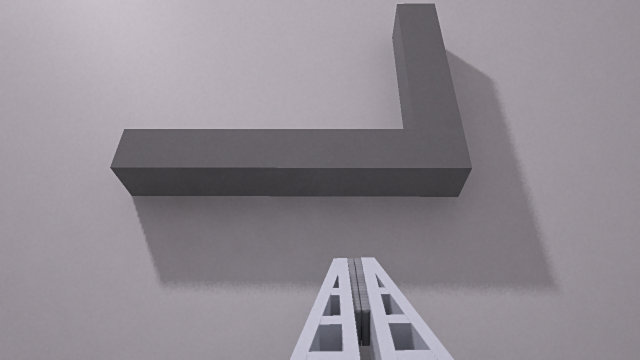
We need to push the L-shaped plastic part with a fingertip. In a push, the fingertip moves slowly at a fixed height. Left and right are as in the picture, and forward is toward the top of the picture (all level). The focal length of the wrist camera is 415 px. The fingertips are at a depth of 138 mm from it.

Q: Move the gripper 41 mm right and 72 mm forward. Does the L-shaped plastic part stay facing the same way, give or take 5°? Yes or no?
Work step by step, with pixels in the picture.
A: The push goes from [354, 273] to [442, 111].
In the picture, it goes mostly up.
The center of mass is at [346, 126].
The push's line passes right of the center of mass.
Pushing up, right of the center of mass, turns it counterclockwise.
Answer: No
